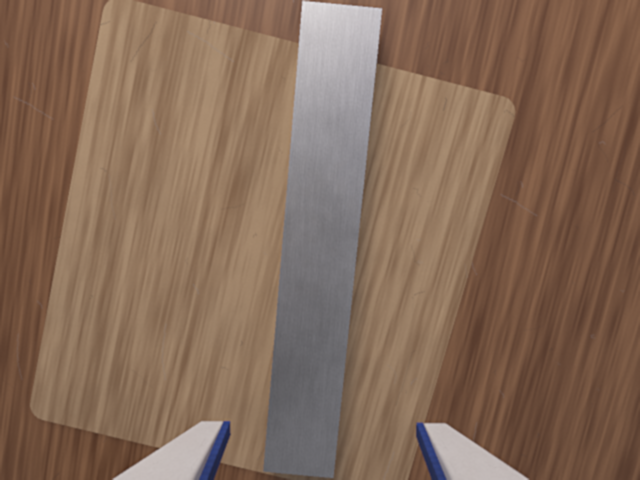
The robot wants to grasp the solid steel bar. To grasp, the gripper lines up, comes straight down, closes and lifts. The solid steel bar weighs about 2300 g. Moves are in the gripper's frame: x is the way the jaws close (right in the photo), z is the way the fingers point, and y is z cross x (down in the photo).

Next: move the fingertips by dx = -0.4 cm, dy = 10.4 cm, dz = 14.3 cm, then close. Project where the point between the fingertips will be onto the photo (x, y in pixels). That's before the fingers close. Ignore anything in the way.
(316, 465)

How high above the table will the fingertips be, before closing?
1.3 cm

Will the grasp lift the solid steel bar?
No.
